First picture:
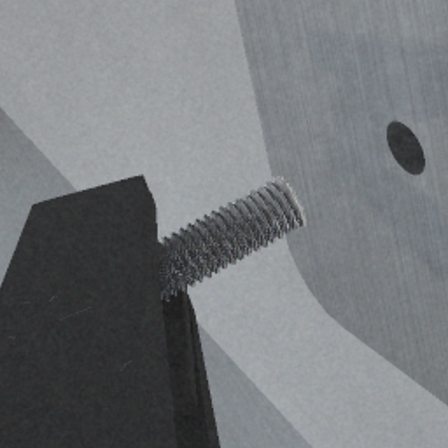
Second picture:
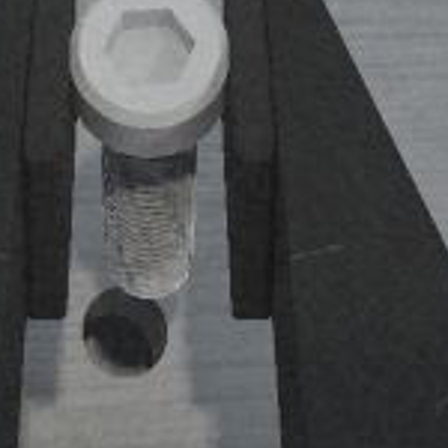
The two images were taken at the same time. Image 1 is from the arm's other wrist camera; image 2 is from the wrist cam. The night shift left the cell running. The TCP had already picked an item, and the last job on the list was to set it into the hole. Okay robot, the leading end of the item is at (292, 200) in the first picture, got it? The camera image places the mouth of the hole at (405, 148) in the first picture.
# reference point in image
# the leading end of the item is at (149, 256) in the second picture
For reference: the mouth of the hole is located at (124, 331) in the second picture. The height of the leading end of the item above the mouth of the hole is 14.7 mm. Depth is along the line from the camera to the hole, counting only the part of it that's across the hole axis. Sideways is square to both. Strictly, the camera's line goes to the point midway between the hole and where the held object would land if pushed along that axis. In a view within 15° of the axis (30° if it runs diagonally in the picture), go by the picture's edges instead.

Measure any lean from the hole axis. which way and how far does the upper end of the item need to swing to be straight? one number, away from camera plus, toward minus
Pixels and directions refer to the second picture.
-2°
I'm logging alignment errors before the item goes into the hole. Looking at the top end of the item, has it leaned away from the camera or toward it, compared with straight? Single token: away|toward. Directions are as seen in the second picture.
away
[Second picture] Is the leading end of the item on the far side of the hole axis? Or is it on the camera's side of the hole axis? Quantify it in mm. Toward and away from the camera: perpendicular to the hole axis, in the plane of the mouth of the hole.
0.5 mm to the far side
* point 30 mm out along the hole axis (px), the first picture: (170, 260)
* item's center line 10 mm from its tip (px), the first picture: (210, 244)
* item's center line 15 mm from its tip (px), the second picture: (149, 149)
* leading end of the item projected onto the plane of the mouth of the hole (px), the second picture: (120, 321)
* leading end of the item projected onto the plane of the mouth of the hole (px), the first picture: (401, 148)
